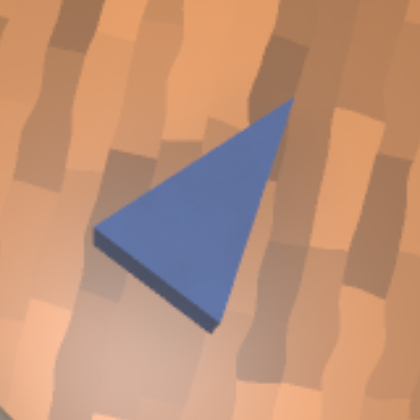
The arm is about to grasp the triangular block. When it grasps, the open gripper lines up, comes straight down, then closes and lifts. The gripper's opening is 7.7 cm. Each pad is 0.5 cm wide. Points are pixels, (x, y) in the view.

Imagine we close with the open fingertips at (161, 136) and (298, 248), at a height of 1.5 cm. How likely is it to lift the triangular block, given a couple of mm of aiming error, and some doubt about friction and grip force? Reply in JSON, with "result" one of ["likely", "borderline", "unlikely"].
{"result": "likely"}
